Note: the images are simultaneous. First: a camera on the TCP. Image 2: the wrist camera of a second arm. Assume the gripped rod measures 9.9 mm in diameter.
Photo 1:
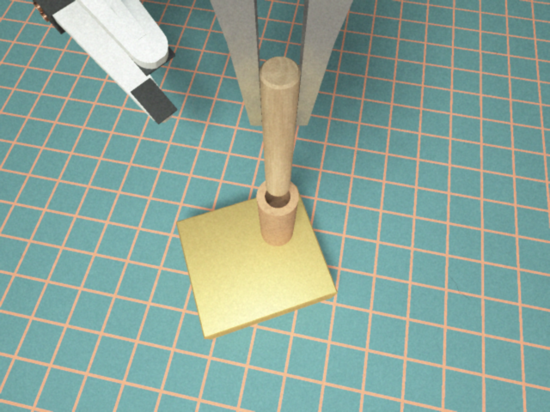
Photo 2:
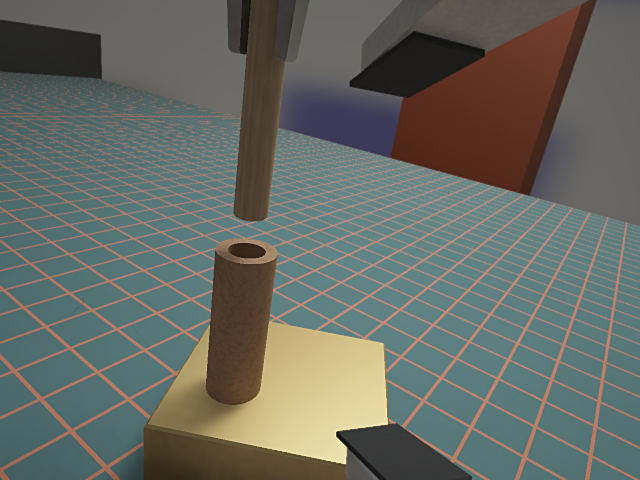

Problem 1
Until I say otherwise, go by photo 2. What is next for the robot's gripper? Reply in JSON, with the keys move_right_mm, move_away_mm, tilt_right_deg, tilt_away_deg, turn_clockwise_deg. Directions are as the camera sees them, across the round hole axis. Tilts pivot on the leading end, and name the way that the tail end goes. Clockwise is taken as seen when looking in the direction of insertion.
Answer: {"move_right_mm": 0.0, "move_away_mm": 0.0, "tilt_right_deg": 0, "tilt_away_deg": 0, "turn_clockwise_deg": 0}
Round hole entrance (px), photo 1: (277, 196)
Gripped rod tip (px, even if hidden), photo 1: (277, 185)
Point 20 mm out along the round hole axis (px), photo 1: (278, 175)
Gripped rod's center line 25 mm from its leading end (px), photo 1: (278, 155)
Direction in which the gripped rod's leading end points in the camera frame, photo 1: [0.00, 0.36, 0.93]
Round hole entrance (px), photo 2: (247, 250)
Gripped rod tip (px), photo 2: (250, 216)
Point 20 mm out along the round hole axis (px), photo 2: (253, 185)
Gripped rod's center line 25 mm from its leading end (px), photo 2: (259, 128)
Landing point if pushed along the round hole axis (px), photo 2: (247, 250)
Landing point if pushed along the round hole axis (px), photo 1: (277, 196)
